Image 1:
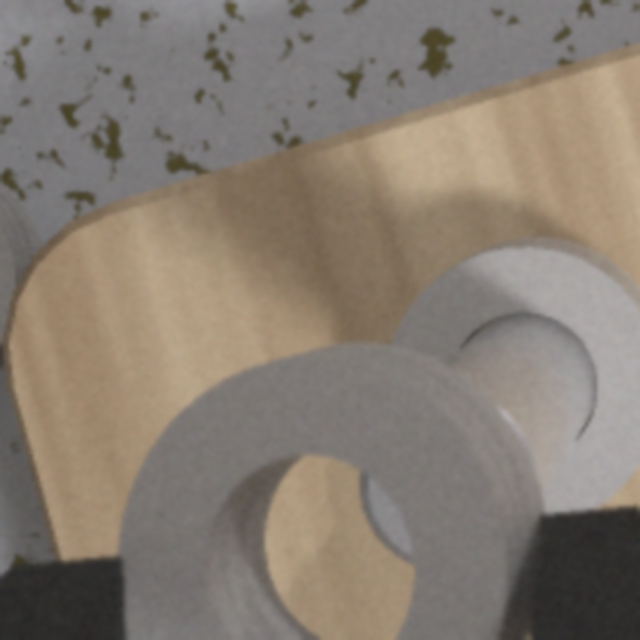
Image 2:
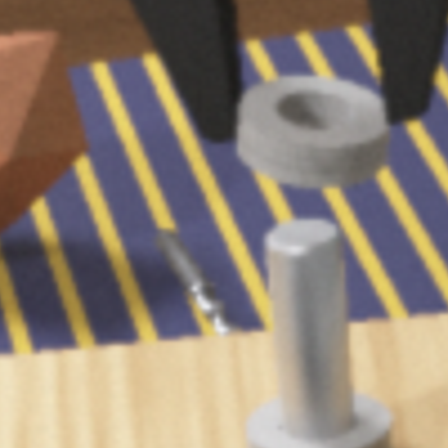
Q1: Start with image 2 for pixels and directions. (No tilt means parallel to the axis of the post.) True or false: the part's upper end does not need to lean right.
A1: true
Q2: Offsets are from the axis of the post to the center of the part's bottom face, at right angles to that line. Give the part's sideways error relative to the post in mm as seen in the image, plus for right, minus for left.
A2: +2.0 mm
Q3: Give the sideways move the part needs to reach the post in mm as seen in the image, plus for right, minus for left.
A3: -2.0 mm
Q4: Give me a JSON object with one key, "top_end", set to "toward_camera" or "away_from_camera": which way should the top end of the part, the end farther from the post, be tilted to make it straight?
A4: {"top_end": "away_from_camera"}
